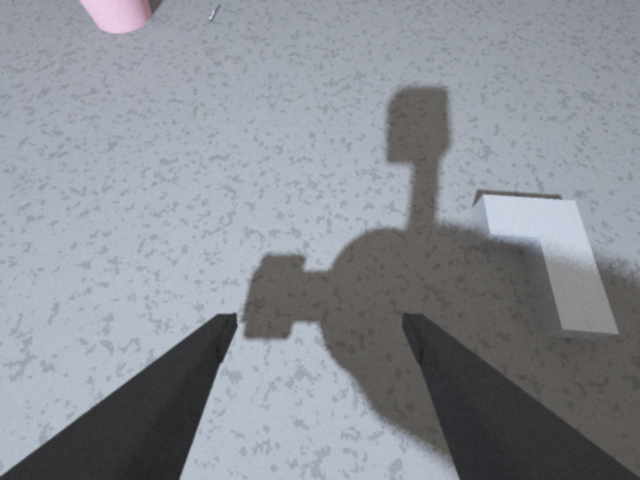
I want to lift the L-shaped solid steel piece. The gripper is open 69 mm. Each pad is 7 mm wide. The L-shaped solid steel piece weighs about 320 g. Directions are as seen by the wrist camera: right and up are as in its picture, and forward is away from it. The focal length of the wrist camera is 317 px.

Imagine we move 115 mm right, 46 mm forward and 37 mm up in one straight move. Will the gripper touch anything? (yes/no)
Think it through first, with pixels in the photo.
Path of the gripper's tip: (319, 319) to (523, 232)
Height above the table: 32 mm to 8 mm
After 82 mm, a finger hits the L-shaped solid steel piece at (546, 266).
Answer: yes
